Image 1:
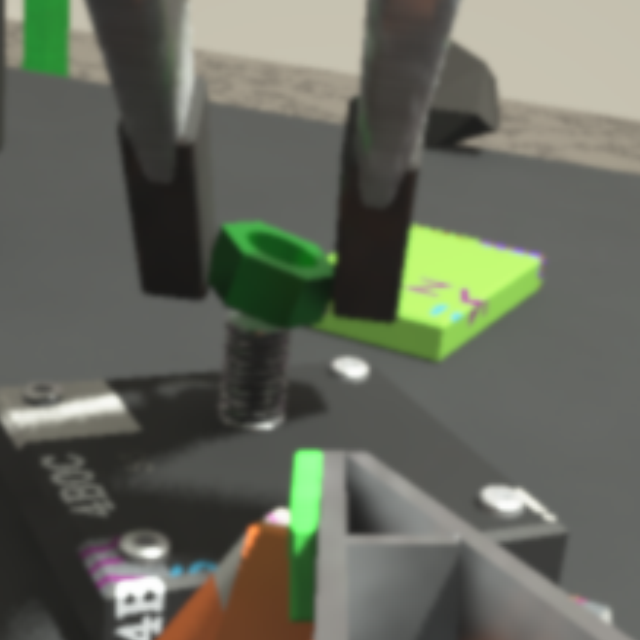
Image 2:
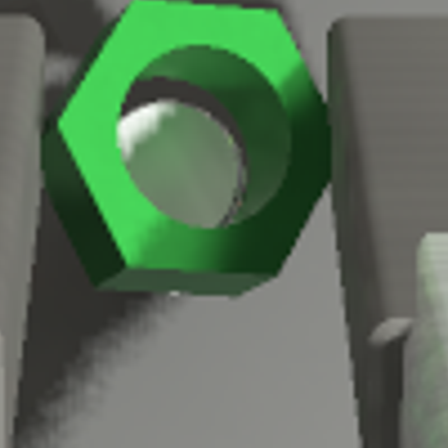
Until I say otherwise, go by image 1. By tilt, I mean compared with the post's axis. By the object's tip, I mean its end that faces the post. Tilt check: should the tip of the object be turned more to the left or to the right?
right
